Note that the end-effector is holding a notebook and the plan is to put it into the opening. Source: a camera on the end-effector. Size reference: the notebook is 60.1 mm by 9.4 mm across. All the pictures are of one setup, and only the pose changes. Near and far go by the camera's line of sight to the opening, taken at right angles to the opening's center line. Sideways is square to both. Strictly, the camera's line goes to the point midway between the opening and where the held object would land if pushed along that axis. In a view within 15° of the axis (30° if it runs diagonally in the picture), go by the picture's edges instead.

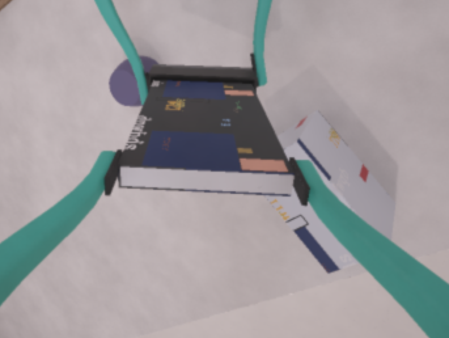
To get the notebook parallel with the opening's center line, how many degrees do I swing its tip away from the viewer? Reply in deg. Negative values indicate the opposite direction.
0
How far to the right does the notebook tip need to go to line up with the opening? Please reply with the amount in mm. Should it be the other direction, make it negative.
0.0
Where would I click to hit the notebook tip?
(202, 89)
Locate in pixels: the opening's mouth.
(202, 88)
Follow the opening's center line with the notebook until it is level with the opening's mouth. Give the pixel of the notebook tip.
(202, 88)
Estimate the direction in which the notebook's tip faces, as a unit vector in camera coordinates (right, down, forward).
[0.06, -0.35, 0.93]

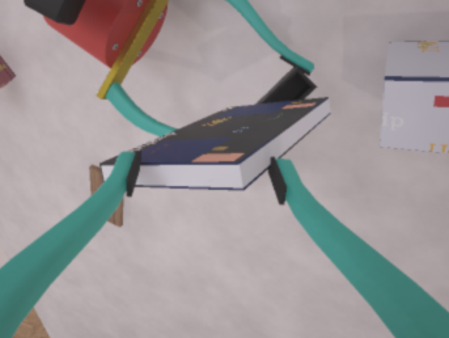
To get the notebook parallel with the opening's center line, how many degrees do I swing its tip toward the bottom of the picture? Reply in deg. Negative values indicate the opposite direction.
5
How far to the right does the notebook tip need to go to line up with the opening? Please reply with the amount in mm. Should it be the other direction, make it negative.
-5.1
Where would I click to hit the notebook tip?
(276, 110)
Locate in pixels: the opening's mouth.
(266, 116)
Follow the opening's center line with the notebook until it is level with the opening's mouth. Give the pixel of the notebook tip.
(275, 107)
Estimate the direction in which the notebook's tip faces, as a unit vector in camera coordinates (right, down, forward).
[0.55, -0.22, 0.80]

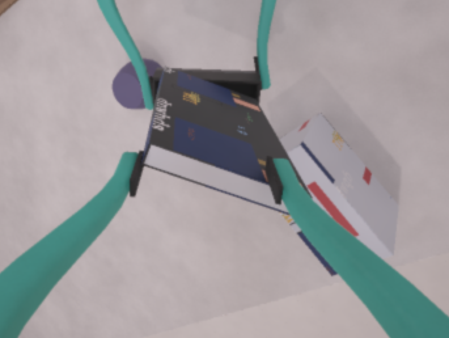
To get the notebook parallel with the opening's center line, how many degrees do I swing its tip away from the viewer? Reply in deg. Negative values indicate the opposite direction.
0
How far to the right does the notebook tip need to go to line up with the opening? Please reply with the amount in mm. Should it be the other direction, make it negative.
-1.6
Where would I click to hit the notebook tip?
(208, 89)
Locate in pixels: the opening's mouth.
(205, 92)
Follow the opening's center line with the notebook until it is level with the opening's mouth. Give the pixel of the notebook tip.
(208, 89)
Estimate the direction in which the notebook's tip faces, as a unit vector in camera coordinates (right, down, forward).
[0.02, -0.35, 0.94]

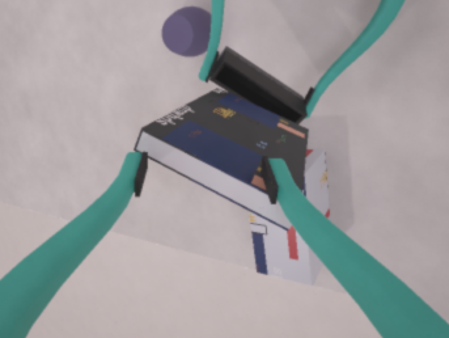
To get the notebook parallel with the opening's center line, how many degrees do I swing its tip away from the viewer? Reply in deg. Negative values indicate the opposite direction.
-19
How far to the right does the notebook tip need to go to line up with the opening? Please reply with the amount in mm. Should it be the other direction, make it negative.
0.2
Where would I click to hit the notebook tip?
(258, 114)
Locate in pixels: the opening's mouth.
(258, 98)
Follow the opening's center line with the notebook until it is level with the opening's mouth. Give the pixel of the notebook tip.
(258, 98)
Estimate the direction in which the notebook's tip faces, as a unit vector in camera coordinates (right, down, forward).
[0.34, -0.21, 0.92]

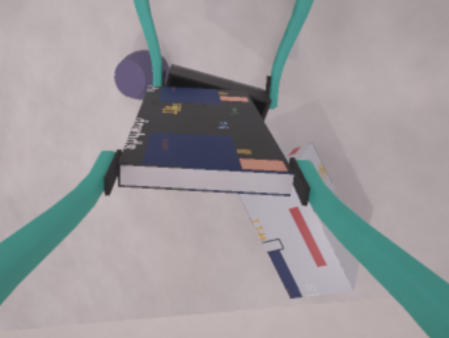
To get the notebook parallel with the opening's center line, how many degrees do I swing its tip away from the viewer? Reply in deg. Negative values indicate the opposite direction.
-1
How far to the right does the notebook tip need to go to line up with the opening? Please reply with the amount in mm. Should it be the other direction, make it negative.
12.2
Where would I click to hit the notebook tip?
(196, 95)
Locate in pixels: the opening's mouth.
(216, 99)
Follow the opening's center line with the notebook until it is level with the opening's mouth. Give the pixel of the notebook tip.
(196, 94)
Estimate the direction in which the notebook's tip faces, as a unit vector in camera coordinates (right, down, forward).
[0.03, -0.32, 0.95]

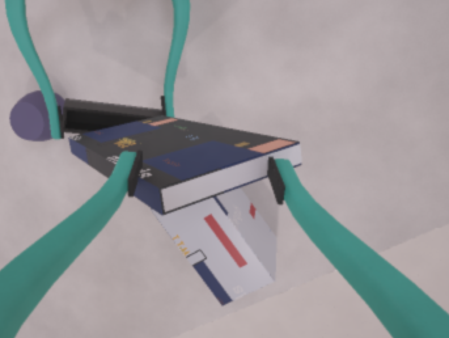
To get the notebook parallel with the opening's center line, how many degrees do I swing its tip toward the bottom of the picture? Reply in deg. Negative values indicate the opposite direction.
-7
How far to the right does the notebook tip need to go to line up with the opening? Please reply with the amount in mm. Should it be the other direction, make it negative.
-0.6
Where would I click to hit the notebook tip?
(119, 133)
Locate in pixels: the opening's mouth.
(115, 125)
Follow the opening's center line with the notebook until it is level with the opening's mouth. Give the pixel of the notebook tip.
(117, 125)
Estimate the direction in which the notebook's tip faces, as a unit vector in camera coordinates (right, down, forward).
[-0.47, -0.10, 0.87]

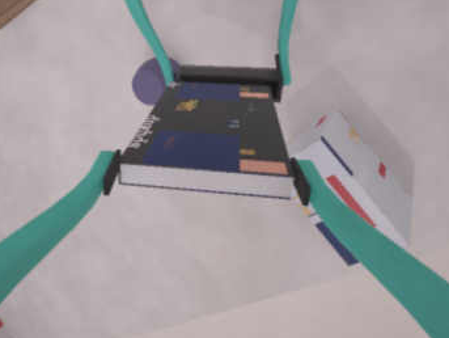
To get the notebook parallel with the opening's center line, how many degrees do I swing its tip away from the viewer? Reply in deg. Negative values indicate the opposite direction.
-2
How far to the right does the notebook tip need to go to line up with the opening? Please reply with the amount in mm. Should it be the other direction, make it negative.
7.1
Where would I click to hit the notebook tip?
(219, 91)
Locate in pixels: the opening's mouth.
(230, 88)
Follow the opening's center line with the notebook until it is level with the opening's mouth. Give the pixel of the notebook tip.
(218, 85)
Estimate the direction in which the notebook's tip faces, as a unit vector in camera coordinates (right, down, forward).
[0.15, -0.34, 0.93]

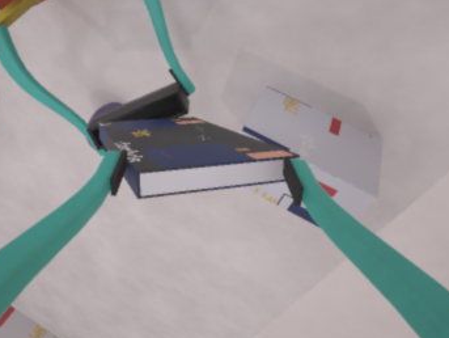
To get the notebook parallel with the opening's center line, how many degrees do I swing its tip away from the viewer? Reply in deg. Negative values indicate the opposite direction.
-19
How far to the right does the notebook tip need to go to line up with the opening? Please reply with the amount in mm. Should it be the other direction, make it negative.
-8.0
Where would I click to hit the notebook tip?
(148, 127)
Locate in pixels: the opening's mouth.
(136, 122)
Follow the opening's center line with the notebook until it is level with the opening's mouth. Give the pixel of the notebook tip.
(150, 119)
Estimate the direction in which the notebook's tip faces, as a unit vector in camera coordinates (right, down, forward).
[-0.29, -0.13, 0.95]
